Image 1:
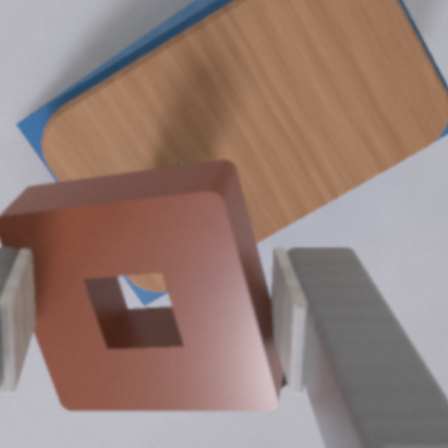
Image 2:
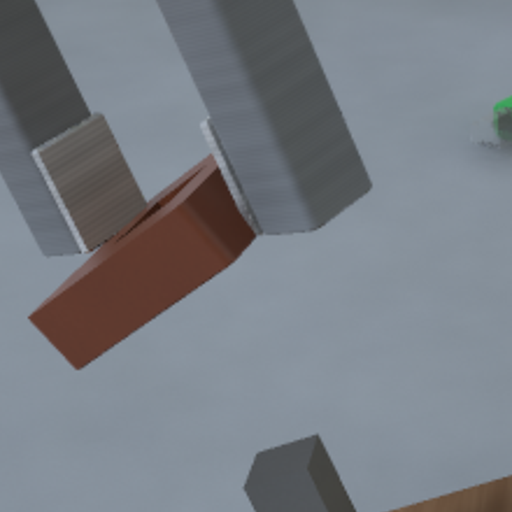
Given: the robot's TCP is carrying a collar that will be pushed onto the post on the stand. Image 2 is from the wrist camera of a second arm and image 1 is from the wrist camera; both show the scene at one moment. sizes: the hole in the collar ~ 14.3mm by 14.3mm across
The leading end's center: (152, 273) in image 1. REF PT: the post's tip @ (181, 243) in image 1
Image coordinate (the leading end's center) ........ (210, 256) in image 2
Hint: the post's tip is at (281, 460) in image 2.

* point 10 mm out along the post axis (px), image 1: (183, 264)
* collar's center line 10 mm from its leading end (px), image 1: (136, 307)
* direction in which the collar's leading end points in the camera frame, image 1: [0.29, -0.33, 0.90]
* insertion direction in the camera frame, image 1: [-0.01, -0.24, 0.97]
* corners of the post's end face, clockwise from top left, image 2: (256, 452), (318, 433), (306, 468), (243, 488)
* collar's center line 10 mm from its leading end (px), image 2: (169, 209)
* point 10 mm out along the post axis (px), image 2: (256, 410)
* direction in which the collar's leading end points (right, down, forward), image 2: [0.62, 0.74, 0.27]
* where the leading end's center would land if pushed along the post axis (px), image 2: (292, 423)
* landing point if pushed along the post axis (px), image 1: (150, 200)
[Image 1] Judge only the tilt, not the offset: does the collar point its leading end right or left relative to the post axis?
right
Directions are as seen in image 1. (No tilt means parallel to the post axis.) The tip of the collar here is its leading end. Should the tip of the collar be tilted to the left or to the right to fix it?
The tip should be tilted to the left.
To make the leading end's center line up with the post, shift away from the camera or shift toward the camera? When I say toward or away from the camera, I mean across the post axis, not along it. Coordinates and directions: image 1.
away
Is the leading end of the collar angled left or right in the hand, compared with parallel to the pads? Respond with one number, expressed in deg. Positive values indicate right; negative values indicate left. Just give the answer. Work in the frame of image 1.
17
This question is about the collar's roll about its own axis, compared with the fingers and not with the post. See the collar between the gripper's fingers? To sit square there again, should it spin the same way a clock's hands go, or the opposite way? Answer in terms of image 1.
It should spin the same way as a clock's hands, by 16°.
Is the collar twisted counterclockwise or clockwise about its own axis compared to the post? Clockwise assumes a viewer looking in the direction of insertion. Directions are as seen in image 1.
clockwise
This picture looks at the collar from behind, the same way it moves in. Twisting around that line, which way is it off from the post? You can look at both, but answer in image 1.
Clockwise.
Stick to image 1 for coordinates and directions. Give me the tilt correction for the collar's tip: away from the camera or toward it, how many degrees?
Away from the camera, 5°
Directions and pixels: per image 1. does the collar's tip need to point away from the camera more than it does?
yes
